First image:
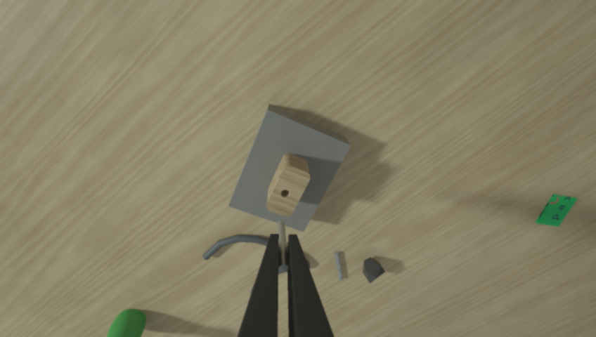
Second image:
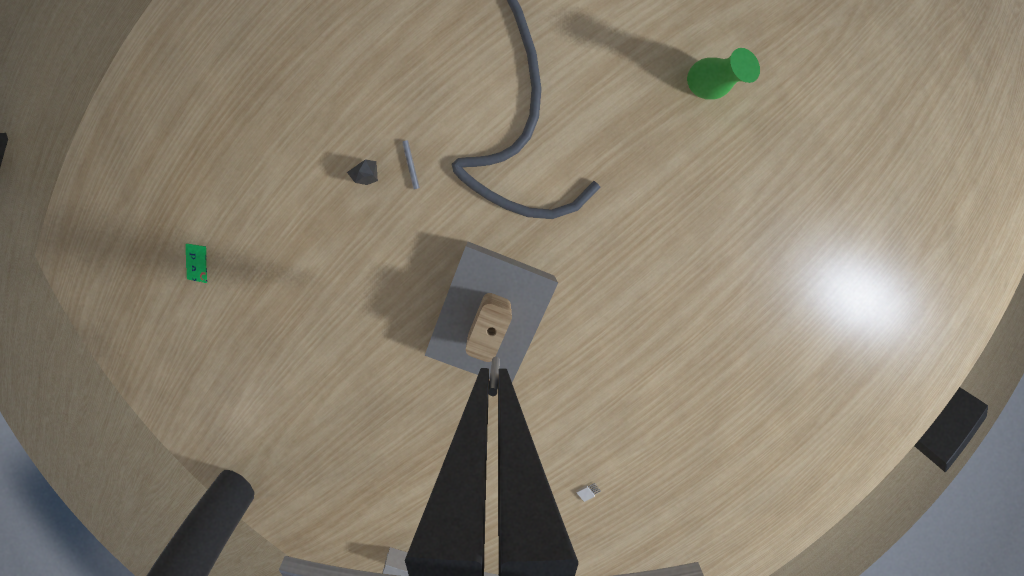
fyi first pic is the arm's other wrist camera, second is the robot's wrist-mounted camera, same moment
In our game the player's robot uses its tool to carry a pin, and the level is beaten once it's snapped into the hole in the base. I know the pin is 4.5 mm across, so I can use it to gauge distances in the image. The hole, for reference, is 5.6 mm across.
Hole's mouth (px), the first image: (285,193)
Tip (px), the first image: (280,224)
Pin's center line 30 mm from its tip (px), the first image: (283,261)
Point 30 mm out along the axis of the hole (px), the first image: (285,218)
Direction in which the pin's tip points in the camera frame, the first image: [-0.09, -0.41, 0.91]
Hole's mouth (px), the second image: (491,331)
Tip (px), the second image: (496,360)
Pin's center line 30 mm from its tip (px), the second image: (493,387)
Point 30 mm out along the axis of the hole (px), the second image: (490,351)
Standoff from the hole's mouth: 37.7 mm
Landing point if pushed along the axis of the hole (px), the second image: (496,334)
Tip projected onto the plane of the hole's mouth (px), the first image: (281,191)
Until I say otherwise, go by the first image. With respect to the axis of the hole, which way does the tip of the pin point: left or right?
Left
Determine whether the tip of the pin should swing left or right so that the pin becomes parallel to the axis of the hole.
Right
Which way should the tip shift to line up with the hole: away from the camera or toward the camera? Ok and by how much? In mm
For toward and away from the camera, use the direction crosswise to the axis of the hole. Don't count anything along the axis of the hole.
Away, 1.6 mm
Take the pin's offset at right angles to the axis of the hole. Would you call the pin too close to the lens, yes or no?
Yes
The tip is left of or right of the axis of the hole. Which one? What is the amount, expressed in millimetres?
Left, 3.0 mm
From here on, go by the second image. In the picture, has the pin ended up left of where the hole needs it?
No
